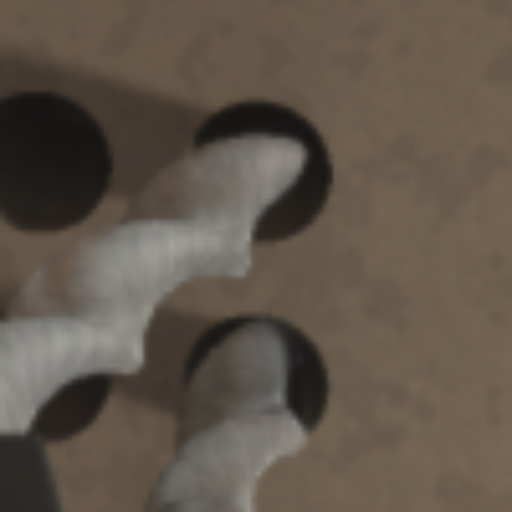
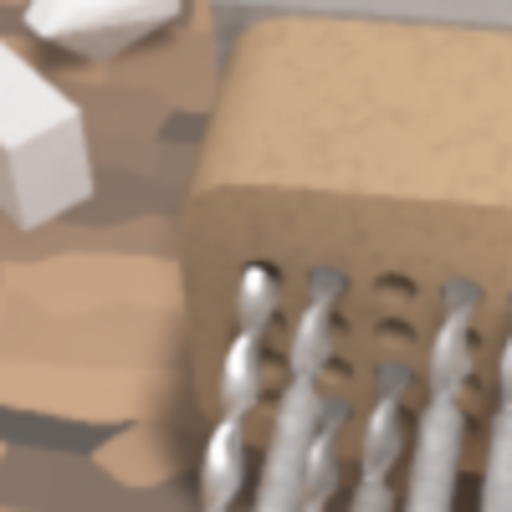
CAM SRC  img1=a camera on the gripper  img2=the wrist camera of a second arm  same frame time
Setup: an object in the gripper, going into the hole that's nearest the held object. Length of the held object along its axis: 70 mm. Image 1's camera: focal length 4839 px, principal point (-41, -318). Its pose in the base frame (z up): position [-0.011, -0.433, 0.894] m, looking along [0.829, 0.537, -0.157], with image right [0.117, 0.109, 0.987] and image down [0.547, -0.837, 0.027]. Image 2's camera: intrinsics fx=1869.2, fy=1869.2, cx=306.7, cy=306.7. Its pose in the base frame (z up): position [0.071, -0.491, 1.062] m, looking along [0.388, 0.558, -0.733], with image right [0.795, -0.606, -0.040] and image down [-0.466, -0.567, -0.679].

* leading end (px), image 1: (254, 179)
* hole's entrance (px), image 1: (258, 172)
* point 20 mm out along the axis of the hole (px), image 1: (205, 314)
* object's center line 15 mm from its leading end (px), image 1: (137, 277)
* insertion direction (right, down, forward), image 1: [0.16, -0.17, 0.97]
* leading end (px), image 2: (262, 279)
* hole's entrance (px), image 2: (262, 275)
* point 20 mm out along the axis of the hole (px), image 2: (233, 384)
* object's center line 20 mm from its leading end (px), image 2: (236, 406)
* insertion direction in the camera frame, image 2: [0.17, -0.73, 0.66]
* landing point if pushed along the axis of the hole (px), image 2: (263, 276)
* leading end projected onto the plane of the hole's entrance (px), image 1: (255, 175)
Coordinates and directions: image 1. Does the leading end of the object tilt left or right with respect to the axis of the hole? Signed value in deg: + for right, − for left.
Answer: 11
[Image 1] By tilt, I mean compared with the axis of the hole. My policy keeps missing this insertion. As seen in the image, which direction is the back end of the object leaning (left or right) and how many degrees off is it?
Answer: Left, 11 degrees
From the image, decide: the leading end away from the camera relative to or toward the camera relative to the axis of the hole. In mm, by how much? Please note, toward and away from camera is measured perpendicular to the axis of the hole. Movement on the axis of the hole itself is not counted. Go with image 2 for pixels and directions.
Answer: away, 0.1 mm
